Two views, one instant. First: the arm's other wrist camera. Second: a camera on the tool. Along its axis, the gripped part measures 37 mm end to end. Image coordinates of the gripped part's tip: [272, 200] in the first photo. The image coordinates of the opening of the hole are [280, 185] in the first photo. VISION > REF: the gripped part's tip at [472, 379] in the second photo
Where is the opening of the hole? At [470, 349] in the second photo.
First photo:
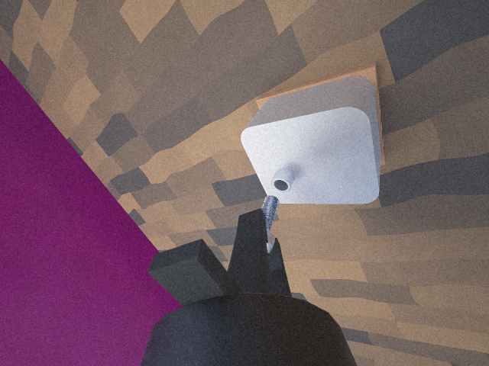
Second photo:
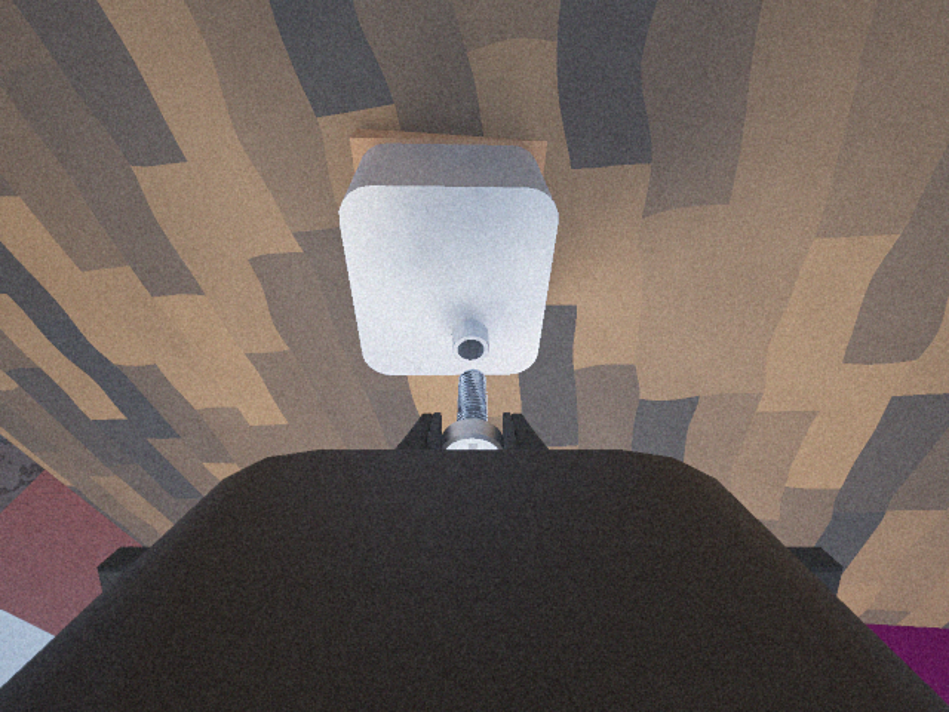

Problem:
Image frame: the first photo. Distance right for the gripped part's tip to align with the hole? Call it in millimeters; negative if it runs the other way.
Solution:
1.0

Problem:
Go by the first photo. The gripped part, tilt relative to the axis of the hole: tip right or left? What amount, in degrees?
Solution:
2° left

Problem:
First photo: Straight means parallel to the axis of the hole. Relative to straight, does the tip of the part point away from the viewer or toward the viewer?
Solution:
away

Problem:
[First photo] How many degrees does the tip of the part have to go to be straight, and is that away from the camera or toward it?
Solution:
5°, toward the camera
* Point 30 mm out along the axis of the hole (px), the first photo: [266, 217]
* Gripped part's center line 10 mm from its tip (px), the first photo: [268, 210]
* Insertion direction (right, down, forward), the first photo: [0.40, -0.66, 0.63]
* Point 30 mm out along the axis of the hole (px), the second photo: [474, 408]
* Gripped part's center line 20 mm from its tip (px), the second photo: [472, 418]
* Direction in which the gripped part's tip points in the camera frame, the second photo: [0.00, -0.59, 0.81]
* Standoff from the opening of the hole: 14.5 mm
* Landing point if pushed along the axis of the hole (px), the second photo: [471, 352]
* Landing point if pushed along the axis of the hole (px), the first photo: [279, 185]

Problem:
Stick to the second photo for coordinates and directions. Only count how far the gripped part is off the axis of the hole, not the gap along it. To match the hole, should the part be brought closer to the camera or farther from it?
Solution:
Closer

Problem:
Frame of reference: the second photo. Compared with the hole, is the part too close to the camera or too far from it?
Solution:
Too far
